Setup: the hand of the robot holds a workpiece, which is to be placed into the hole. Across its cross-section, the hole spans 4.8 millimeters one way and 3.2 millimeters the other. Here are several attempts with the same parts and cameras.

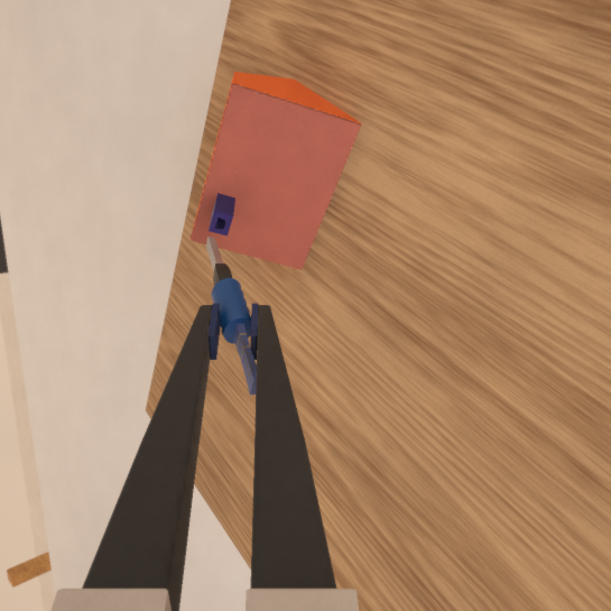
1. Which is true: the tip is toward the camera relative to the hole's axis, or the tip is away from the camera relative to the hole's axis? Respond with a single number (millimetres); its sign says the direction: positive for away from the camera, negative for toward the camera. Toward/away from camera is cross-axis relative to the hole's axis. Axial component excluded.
-2
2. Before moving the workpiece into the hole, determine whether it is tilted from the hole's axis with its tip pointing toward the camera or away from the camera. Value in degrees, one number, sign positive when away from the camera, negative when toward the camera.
-5
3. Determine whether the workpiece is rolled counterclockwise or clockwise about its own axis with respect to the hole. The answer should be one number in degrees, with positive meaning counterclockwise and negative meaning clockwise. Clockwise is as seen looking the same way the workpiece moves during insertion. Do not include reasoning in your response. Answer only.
+7
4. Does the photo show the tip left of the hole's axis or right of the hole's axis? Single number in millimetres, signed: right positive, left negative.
-2
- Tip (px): (210, 241)
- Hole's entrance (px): (220, 224)
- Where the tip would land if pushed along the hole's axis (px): (214, 218)
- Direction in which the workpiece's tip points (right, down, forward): [-0.26, -0.65, 0.71]

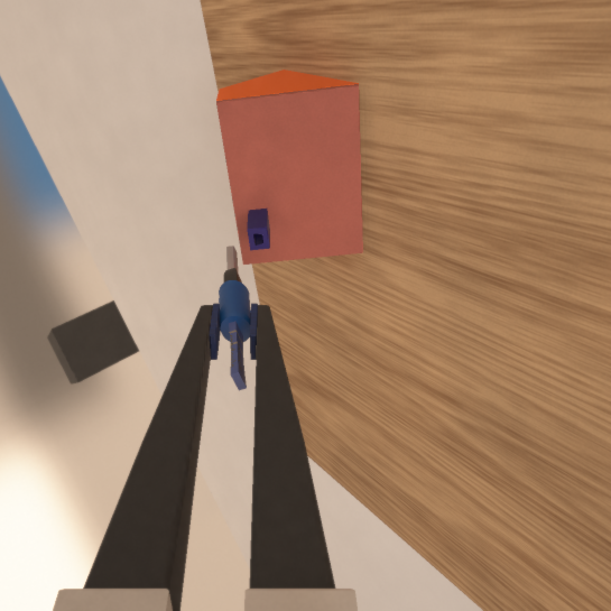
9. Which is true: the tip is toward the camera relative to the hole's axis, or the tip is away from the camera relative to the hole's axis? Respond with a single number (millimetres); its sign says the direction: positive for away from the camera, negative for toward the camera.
+1
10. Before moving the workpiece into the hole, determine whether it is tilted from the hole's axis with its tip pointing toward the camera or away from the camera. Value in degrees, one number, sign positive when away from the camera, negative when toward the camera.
-2
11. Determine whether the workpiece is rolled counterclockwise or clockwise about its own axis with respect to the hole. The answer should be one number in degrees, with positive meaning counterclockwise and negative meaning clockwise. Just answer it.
+12
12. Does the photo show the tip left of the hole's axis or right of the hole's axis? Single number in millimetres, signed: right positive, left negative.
-9
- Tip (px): (231, 250)
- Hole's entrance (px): (258, 239)
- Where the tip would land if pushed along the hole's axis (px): (232, 240)
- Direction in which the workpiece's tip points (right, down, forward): [-0.08, -0.58, 0.81]

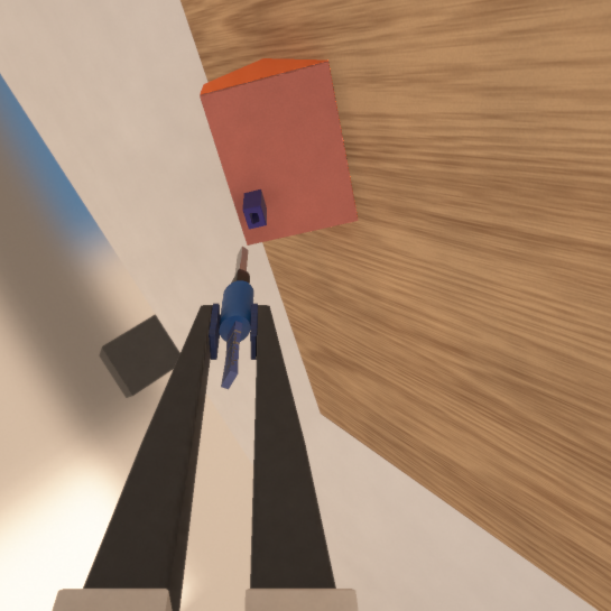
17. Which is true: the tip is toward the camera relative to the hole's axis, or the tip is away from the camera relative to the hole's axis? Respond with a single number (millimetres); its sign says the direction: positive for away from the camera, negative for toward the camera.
+1
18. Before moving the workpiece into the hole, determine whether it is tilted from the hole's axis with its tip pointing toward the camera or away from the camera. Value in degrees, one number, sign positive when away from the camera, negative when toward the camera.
-1
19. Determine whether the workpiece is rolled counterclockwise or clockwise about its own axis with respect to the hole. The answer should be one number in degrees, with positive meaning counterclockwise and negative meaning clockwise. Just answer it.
-40
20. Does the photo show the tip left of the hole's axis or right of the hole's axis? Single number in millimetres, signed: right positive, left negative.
-4
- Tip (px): (243, 252)
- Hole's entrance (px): (254, 218)
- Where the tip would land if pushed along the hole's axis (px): (245, 220)
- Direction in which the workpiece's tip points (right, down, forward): [0.02, -0.56, 0.83]

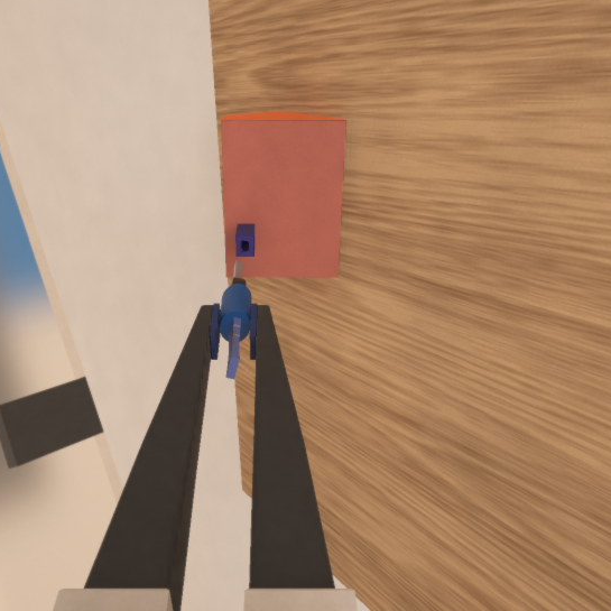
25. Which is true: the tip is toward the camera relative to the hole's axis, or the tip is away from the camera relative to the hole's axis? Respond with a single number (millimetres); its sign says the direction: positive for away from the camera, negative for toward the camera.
0
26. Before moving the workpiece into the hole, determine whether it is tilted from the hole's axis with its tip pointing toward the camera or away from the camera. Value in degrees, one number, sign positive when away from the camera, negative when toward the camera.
-3
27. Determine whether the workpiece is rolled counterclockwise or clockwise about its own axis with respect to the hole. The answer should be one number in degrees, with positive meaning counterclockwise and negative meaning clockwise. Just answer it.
-14
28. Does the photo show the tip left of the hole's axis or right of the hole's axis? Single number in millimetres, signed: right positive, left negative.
-2
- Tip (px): (238, 265)
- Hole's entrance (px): (245, 246)
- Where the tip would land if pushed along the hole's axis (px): (241, 246)
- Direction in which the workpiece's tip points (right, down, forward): [-0.02, -0.43, 0.90]

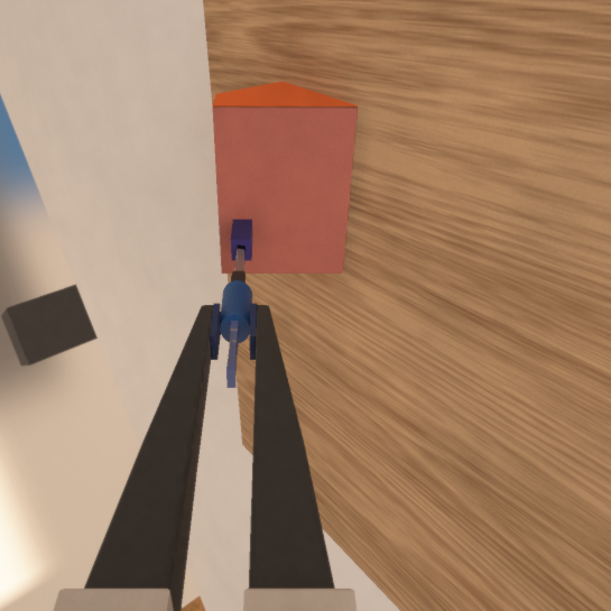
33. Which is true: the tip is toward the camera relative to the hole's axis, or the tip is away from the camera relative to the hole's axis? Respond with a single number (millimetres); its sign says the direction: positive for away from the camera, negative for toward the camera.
0
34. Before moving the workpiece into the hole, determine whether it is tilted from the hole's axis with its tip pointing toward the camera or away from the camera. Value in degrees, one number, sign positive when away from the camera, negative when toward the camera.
0
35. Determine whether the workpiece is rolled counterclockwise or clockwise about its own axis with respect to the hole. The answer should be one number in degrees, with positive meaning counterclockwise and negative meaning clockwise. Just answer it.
0
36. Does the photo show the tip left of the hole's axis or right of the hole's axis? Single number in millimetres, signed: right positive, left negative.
0
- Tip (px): (241, 253)
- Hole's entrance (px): (241, 250)
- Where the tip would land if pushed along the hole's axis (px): (241, 250)
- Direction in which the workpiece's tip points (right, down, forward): [0.00, -0.55, 0.84]
